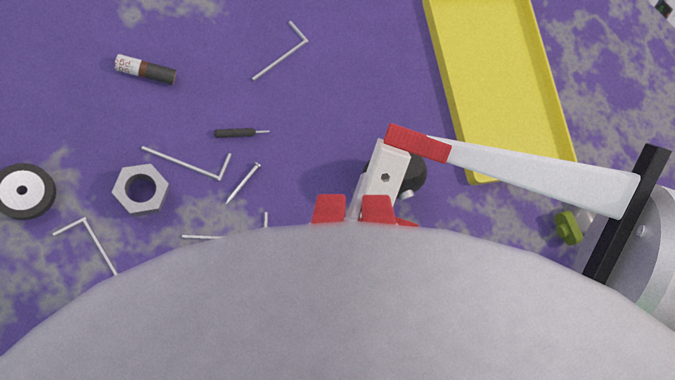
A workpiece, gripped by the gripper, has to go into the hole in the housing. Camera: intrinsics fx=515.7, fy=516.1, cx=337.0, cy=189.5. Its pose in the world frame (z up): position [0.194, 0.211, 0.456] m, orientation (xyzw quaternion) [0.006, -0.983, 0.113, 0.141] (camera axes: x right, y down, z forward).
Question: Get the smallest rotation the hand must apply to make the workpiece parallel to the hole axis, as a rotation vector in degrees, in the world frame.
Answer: [-3, -4, 3]

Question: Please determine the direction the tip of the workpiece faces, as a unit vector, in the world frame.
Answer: [-0.36, -0.41, -0.84]

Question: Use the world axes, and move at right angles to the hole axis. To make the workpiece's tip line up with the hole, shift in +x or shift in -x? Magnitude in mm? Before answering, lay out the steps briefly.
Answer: Move right ≈ 8.7 mm, along [-0.95, 0.03, 0.30]
Move down in the image ≈ 2.8 mm, along [-0.11, 0.88, -0.45]
x: 8.7 × -0.95 + 2.8 × -0.11 = -8.6 mm
So: -x, 8.6 mm

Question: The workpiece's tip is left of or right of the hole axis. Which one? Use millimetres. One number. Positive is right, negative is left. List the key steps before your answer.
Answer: Tip at (365, 177), hole at (385, 177)
Gap along the axis ≈ 10.9 mm
Pushed straight in, it lands at (364, 170)
Its miss has a component of 21.1 px left
Scale that way ≈ 2.42 px/mm
Offset = 21.1 / 2.42 = 8.7 mm
So: -8.7

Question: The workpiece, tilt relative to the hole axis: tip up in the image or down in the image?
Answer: Down

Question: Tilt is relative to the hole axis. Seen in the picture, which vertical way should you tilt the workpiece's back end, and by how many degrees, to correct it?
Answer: Down, 3°

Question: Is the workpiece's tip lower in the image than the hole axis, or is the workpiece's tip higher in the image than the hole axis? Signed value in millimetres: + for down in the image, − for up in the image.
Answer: -2.8

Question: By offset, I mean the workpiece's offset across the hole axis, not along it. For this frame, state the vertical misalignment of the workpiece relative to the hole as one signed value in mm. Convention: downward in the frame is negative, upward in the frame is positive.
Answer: +2.8 mm

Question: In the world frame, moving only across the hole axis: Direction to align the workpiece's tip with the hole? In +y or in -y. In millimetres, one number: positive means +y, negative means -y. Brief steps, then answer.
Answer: Move right ≈ 8.7 mm, along [-0.95, 0.03, 0.30]
Move down in the image ≈ 2.8 mm, along [-0.11, 0.88, -0.45]
y: 8.7 × 0.03 + 2.8 × 0.88 = 2.7 mm
So: 2.7

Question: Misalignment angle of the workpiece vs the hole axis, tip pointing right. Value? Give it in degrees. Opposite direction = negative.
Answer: 4

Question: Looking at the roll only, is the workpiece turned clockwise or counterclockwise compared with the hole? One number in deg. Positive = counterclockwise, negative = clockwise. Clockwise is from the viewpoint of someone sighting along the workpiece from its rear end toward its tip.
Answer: 18

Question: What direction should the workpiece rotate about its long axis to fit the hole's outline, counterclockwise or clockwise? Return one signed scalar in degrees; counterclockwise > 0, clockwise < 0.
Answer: -18

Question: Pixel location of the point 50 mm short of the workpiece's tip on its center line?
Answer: (356, 206)

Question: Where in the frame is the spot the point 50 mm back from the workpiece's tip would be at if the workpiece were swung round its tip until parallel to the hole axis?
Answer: (368, 216)

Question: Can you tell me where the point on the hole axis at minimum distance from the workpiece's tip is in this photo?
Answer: (387, 184)
